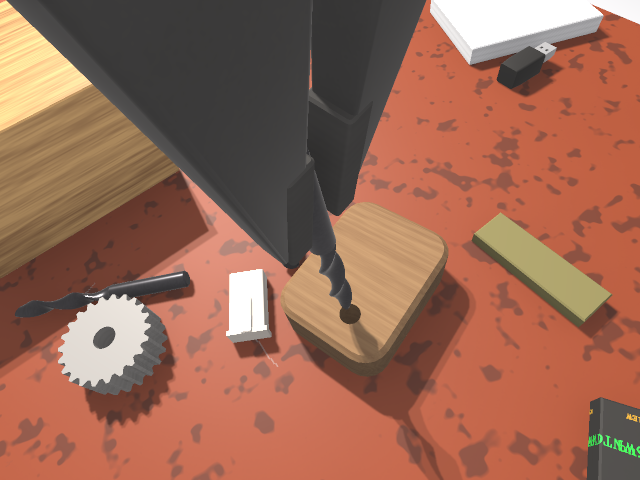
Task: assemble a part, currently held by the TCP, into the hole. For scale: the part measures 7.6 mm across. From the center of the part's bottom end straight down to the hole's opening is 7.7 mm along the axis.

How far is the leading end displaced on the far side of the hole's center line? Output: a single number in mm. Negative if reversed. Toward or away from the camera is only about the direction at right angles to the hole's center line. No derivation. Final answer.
2.4
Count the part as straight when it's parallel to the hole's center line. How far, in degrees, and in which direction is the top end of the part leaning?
4° to the left
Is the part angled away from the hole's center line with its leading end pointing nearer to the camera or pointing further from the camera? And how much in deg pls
Further, 4°
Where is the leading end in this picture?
(343, 300)
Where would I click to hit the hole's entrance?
(350, 313)
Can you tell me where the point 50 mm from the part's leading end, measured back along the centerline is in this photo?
(317, 231)
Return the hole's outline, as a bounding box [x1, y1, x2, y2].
[339, 303, 360, 324]
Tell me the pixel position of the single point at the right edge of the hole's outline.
(360, 312)
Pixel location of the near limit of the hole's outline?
(351, 324)
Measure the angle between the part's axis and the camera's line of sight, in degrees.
21°
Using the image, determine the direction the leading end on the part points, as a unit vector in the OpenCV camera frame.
[0.18, 0.46, 0.87]
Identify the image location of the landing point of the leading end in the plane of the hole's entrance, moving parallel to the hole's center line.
(344, 308)
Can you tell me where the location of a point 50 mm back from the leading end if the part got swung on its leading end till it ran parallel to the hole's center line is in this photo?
(328, 218)
